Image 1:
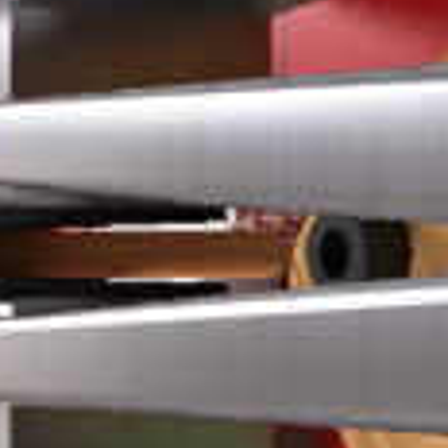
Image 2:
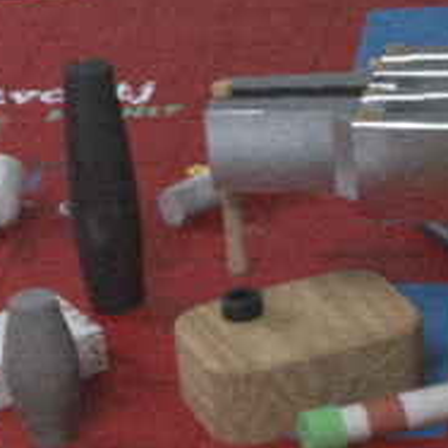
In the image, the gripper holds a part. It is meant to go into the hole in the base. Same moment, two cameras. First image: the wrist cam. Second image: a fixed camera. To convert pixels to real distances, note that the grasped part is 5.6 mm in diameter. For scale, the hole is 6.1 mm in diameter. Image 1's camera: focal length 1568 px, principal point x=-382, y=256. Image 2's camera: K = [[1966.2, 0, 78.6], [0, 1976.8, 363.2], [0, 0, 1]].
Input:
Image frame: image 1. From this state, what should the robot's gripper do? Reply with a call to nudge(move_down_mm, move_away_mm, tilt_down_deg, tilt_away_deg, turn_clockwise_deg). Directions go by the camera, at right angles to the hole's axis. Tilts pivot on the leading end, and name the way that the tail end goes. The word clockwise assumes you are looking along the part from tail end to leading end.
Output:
nudge(0.0, 0.2, 0, 0, 0)
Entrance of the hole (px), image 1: x=334, y=253
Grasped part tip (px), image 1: x=287, y=253
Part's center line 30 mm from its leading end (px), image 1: x=48, y=253
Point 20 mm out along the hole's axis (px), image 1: x=178, y=253
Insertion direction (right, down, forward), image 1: [0.99, 0.00, 0.17]
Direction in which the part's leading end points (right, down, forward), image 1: [0.98, 0.00, 0.17]
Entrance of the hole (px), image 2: x=241, y=295
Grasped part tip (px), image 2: x=240, y=275
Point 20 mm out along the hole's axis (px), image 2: x=235, y=231
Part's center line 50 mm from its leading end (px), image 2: x=224, y=109
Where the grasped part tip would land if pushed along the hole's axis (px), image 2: x=241, y=295
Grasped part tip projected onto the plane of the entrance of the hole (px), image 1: x=335, y=253
